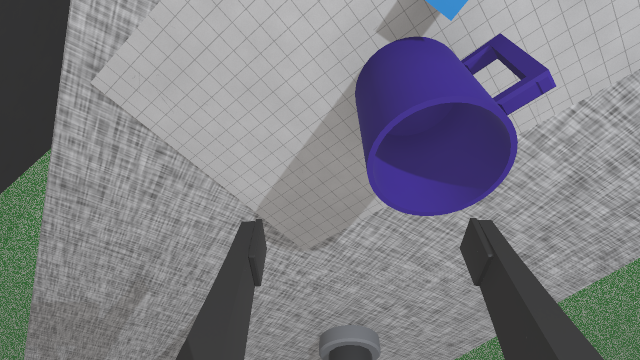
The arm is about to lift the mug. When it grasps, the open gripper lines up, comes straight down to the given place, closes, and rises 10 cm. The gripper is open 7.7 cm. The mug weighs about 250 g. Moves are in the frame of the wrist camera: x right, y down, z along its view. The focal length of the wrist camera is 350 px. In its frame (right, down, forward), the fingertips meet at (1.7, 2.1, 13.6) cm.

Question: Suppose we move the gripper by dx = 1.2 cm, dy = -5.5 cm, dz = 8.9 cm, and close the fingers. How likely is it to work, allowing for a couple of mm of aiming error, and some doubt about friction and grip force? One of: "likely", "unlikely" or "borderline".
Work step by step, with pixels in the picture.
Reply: Open fingertips: (305, 127) and (426, 126)
Their height above the table: 6.2 cm
Way in: clear.
The fingers overlap it by 3.5 cm from their tips.
Width at the pads: 0.5 cm
Once gripped, the pads press on it about 10° from head-on.
Weight: about 250 g
Center of mass: (426, 111), 4.4 cm horizontally from the middle of where it's gripped
The pads can hold that.
Answer: likely

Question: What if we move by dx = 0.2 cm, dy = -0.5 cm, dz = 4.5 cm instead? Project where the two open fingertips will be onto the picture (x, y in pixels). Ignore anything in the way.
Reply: (281, 210) and (431, 209)

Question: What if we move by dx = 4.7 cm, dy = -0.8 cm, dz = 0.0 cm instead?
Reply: (384, 212) and (585, 211)
